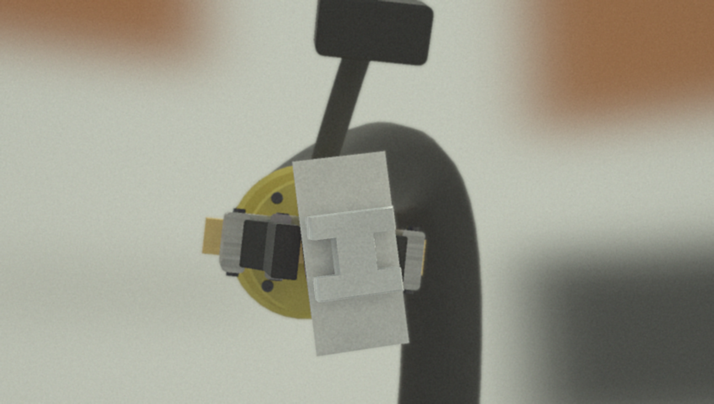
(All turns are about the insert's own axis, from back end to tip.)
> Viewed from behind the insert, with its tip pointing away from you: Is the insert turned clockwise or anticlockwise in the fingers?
Clockwise
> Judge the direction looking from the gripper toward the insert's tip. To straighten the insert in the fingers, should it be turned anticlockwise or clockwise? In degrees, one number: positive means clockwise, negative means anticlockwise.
-13.1
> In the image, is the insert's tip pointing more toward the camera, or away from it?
Toward
